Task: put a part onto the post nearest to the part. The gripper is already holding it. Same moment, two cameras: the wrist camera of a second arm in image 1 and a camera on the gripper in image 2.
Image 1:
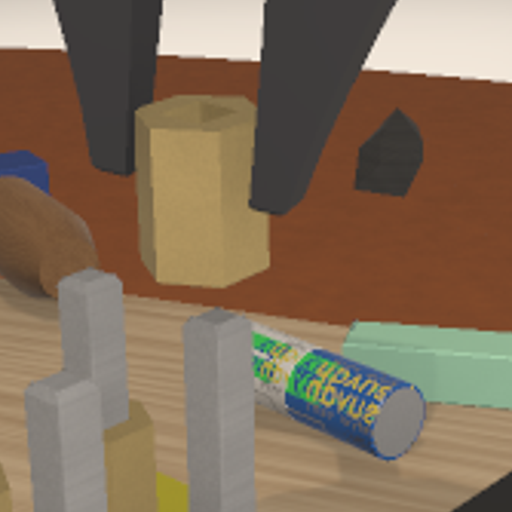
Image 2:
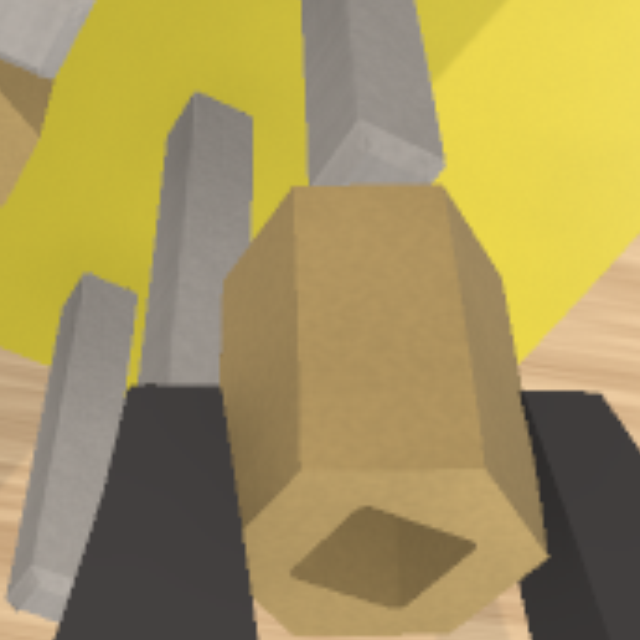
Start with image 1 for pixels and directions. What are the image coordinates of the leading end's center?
(204, 264)
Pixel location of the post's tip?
(217, 316)
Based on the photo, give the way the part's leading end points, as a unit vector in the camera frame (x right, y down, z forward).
[0.08, 0.86, 0.50]
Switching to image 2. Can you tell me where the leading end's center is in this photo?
(363, 277)
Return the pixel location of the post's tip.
(377, 189)
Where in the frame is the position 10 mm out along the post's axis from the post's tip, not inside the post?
(384, 262)
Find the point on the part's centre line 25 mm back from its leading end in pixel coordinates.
(380, 521)
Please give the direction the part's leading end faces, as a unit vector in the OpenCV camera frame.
[0.12, -0.69, 0.71]
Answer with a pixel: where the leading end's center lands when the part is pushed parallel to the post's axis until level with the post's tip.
(357, 201)
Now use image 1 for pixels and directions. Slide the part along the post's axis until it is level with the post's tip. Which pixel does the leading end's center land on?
(206, 318)
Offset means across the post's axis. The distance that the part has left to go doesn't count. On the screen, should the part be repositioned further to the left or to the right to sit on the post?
It should be repositioned further to the right.
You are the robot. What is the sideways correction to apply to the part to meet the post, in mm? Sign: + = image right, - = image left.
+2.1 mm
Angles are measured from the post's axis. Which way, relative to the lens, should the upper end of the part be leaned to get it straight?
Away from the lens
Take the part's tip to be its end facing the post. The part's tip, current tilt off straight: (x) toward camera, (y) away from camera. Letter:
y
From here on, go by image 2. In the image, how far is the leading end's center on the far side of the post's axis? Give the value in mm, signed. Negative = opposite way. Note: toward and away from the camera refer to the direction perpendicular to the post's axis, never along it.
1.1
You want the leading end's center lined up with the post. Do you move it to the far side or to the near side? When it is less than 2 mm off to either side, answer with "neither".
neither
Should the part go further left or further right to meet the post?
right
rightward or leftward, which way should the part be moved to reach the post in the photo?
rightward
